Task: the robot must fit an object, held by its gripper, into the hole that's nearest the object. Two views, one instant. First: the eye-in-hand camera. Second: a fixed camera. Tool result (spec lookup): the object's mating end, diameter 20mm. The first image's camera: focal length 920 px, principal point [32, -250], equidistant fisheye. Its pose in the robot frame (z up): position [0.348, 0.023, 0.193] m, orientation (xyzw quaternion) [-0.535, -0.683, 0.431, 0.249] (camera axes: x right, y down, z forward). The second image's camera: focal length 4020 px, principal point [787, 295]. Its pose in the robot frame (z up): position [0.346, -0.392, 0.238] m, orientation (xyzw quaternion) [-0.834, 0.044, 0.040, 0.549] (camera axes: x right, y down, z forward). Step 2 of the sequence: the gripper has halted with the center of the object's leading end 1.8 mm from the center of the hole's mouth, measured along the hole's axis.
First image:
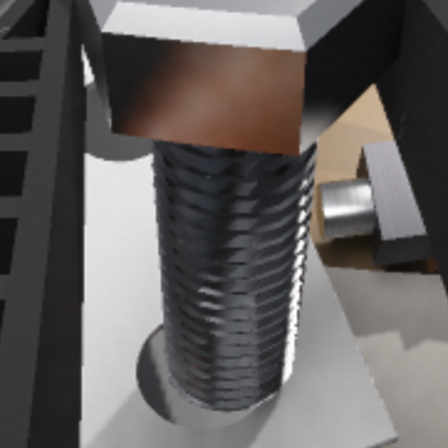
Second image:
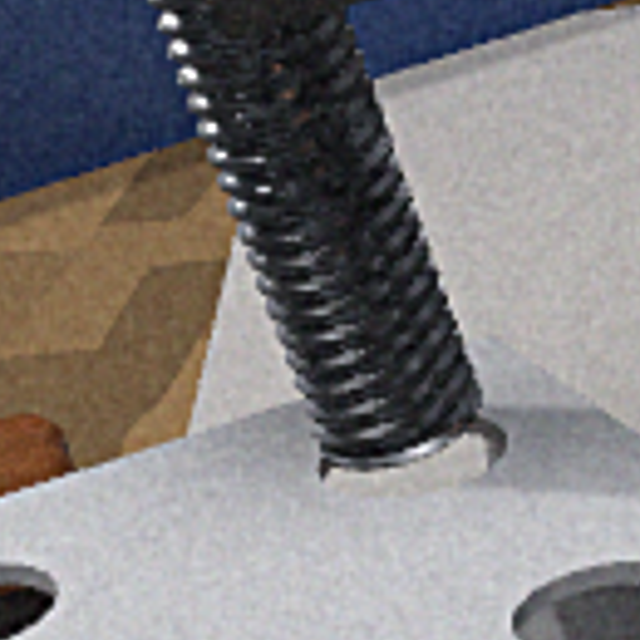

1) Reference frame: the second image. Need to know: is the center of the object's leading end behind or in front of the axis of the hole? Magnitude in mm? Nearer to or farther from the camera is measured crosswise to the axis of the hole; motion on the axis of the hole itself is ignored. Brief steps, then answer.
The second image: tip at [403, 427], hole at [413, 454]
The first image: tip at [229, 361], hole at [205, 367]
Let g be the gap along the axis, d the offset away from the second image's camera, and s the offset to the right in the second image
s ≈ -0.6 mm
In the second image it looks 3.2 mm out along the axis: 0.91 g + 0.42 d = 3.2
In the first image it looks 3.6 mm across the axis (right is positive): 1.0 d - 0.02 s = 3.6
Solving: g = 1.9 mm, d = 3.6 mm
Answer: 3.6 mm behind
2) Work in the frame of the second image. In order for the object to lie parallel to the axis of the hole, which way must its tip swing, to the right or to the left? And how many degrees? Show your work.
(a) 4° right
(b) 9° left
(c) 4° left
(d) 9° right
Tip at [403, 427]
30 mm back along its center line: [318, 195]
If it were straight, that would be at [361, 181]
The difference has a component of 44.7 px to the left
At about 9.2 px/mm, that's 44.7 / 9.2 = 4.9 mm
Its tail end leans asin(4.9 / 30) = 9° that way, so its tip points to the right
Answer: b
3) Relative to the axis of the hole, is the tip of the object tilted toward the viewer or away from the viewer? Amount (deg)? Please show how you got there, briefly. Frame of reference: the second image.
If it were straight, the object would be seen about 66° from end-on
It's seen about 64° from end-on
Its tail end leans 66 - 64 = 2° toward the viewer, so its tip points away from the viewer
Answer: 2° away
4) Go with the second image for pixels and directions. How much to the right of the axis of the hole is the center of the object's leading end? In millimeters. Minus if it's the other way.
-0.6
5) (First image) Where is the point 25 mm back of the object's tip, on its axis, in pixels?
[232, 271]
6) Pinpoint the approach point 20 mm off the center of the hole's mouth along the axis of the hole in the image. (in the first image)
[208, 319]
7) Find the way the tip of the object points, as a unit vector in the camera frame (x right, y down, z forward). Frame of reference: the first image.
[0.13, 0.93, 0.35]
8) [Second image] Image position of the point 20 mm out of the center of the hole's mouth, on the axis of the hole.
[385, 291]
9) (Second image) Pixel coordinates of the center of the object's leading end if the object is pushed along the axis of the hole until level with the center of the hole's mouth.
[405, 442]
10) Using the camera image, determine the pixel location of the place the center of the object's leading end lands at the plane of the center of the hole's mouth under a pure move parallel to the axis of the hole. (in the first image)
[228, 365]
